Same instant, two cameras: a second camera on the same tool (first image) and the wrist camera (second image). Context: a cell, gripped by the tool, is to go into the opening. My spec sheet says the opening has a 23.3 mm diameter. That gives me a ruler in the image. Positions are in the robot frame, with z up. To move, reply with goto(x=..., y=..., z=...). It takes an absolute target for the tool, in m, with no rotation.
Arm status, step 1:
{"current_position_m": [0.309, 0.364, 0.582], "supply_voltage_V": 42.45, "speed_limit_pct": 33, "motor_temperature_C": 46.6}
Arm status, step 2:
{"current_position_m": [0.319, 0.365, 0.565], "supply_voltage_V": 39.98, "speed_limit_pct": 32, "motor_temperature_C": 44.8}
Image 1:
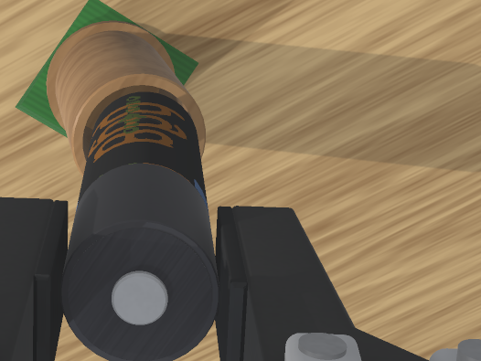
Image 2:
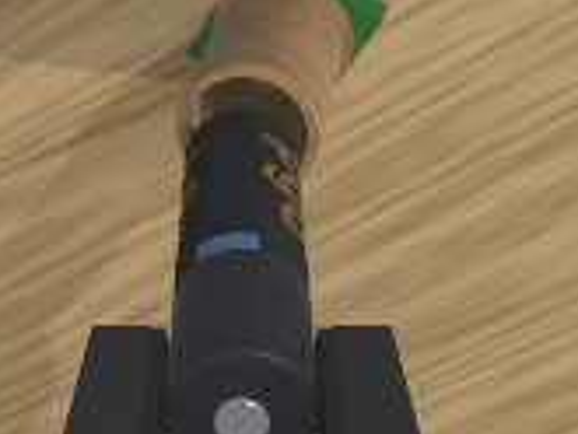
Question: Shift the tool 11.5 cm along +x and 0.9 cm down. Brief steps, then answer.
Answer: Now at [0.319, 0.365, 0.565]
Move by [0.115, 0.000, -0.009]
x: 0.319 + 0.115 = 0.434
y: 0.365 + 0.000 = 0.365
z: 0.565 - 0.009 = 0.556
Answer: goto(x=0.434, y=0.365, z=0.556)
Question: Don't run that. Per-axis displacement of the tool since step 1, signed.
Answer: [0.010, 0.001, -0.017]
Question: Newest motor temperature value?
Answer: 44.8 C
